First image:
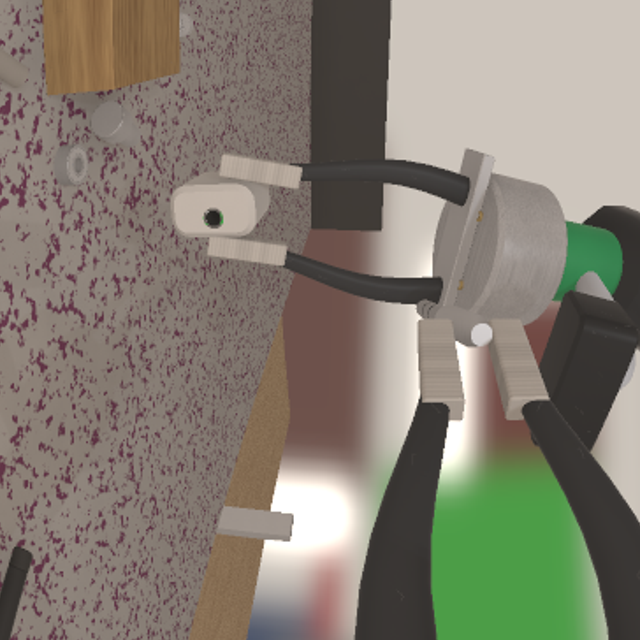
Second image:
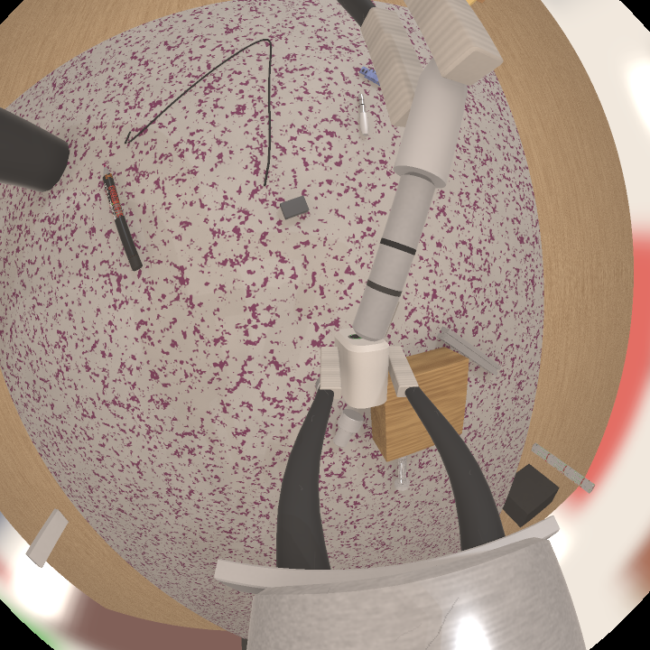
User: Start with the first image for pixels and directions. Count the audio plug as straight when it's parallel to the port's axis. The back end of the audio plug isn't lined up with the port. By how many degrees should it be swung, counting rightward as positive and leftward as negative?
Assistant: -4°

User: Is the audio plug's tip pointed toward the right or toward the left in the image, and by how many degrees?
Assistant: Toward the left, 4°

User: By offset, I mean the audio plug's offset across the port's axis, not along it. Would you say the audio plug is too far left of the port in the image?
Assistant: No

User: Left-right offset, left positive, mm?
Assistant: -88.9 mm

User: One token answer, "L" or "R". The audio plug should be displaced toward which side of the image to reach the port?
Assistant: L

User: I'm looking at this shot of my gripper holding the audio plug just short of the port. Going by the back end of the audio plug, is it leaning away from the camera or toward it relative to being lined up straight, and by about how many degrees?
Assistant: Toward the camera, 20°

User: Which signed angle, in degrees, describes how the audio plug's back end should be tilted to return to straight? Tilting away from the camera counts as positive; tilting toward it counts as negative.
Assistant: +20°
